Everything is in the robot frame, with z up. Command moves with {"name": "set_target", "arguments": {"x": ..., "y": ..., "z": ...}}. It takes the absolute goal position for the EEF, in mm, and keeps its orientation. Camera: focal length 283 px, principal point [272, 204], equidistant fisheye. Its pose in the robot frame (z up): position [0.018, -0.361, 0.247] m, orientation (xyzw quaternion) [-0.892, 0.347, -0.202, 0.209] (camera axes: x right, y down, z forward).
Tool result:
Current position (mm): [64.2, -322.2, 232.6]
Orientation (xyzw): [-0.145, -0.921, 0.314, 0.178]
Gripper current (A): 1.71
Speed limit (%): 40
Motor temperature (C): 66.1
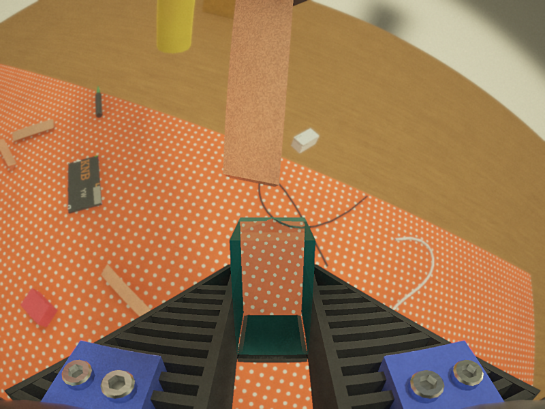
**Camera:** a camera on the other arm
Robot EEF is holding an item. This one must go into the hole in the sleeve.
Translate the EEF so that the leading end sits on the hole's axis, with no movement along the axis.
{"name": "set_target", "arguments": {"x": 73.7, "y": -319.3, "z": 223.8}}

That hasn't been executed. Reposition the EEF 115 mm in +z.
{"name": "set_target", "arguments": {"x": 64.2, "y": -322.2, "z": 347.6}}
